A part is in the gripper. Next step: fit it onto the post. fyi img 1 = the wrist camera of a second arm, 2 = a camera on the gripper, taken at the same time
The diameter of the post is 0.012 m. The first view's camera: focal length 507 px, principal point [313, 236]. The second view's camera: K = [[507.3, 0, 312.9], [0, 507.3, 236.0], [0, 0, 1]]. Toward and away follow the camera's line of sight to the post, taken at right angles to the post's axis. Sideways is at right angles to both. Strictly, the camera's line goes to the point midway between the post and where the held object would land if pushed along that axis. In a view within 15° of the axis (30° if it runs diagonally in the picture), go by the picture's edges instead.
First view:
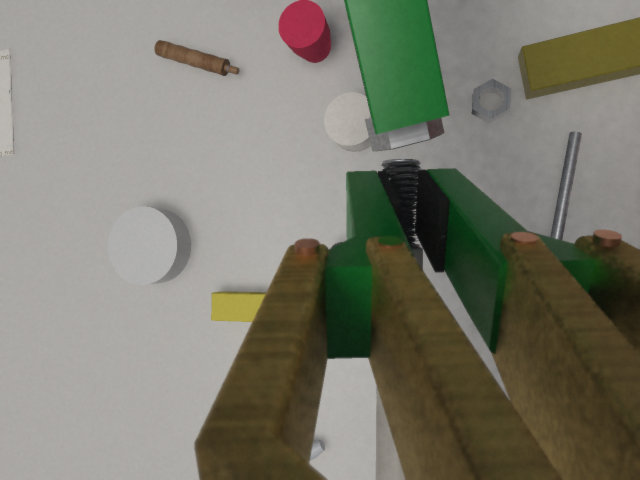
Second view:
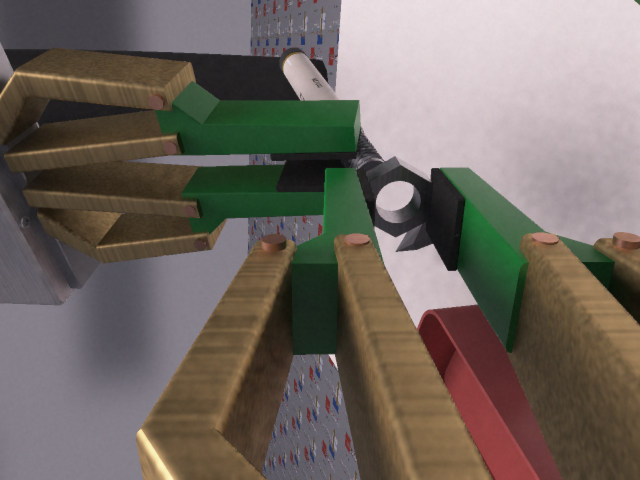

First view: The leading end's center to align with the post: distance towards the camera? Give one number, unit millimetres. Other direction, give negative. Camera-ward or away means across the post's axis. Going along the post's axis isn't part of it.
4.7

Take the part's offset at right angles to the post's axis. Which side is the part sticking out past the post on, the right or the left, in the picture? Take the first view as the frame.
right

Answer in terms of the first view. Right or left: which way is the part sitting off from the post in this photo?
right

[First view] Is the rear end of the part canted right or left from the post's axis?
Left

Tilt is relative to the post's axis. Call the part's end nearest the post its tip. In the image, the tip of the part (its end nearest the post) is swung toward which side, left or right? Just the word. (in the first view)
right

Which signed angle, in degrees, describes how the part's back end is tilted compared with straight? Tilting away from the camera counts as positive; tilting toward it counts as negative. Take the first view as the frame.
-15.1°

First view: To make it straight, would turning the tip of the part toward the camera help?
Yes
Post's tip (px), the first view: [400, 161]
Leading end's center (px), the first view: [408, 142]
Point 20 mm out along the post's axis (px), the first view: [401, 94]
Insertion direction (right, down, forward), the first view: [-0.01, 1.00, -0.01]
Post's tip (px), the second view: [372, 175]
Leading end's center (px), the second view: [392, 191]
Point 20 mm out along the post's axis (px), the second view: [396, 211]
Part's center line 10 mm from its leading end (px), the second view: [398, 202]
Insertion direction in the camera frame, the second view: [-0.25, -0.59, 0.77]
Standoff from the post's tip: 6.4 mm
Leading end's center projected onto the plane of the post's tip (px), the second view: [385, 180]
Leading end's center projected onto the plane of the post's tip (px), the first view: [407, 163]

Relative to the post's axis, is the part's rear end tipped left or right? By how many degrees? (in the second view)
Left, 3.7°

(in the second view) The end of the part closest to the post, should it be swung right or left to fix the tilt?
It should be swung left.
